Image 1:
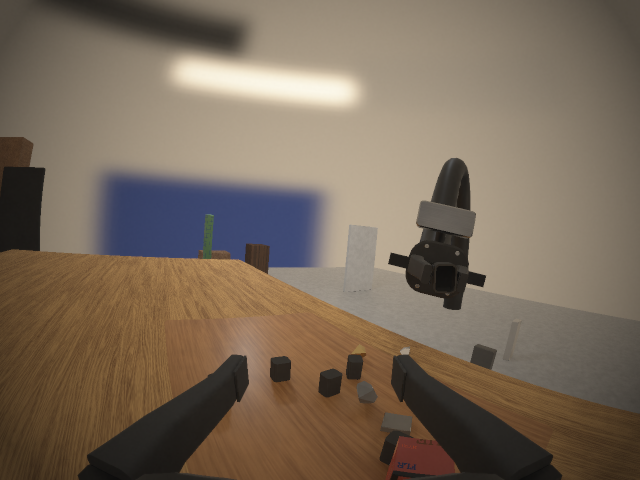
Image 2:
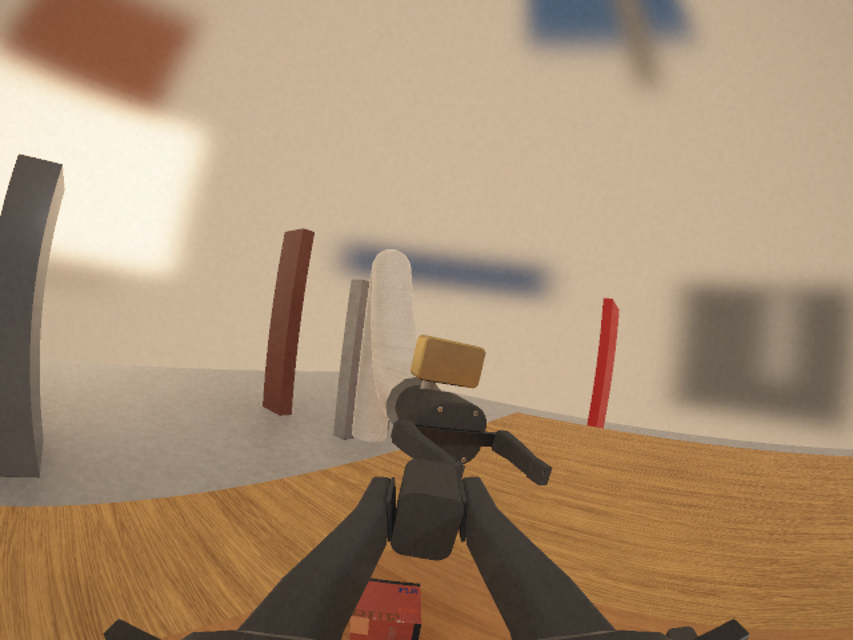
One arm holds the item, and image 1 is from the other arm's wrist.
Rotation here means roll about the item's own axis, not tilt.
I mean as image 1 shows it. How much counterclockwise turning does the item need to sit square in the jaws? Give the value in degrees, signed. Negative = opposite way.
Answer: -12
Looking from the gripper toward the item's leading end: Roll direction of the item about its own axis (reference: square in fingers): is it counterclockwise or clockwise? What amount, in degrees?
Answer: clockwise, 12 degrees
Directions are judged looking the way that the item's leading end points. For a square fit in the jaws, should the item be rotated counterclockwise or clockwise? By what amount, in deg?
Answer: counterclockwise, 12 degrees
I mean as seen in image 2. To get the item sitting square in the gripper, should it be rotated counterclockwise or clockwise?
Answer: counterclockwise
